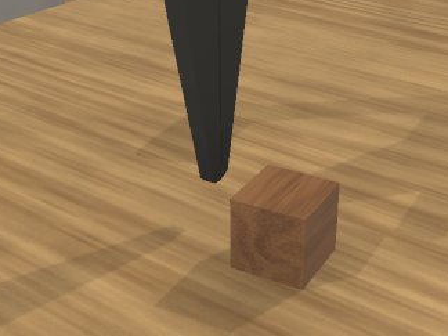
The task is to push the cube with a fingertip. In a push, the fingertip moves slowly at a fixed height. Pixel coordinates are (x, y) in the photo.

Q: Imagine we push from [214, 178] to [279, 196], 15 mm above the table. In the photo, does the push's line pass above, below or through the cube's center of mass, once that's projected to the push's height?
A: Above it

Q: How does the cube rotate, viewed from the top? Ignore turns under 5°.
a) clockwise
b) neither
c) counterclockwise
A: a
